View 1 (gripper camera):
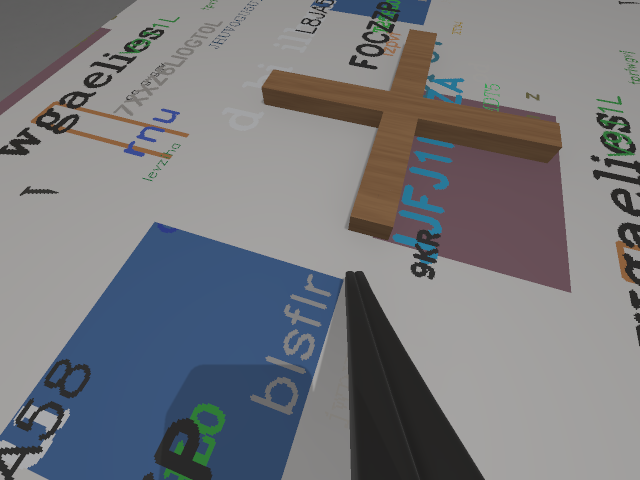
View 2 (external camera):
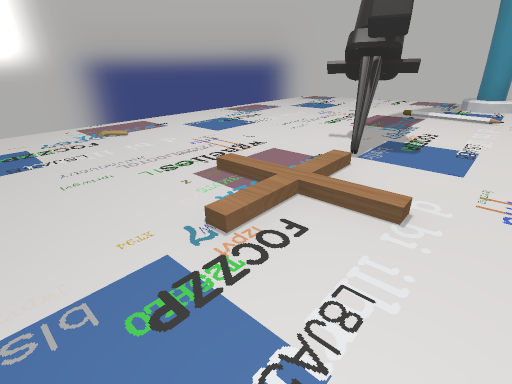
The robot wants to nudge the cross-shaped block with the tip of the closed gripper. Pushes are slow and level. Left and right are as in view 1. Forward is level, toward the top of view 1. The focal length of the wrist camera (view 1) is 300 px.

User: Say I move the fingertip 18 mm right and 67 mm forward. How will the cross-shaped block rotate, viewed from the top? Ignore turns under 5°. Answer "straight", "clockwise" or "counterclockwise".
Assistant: straight

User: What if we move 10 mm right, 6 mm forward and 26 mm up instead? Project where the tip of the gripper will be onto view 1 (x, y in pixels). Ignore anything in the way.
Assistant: (390, 231)
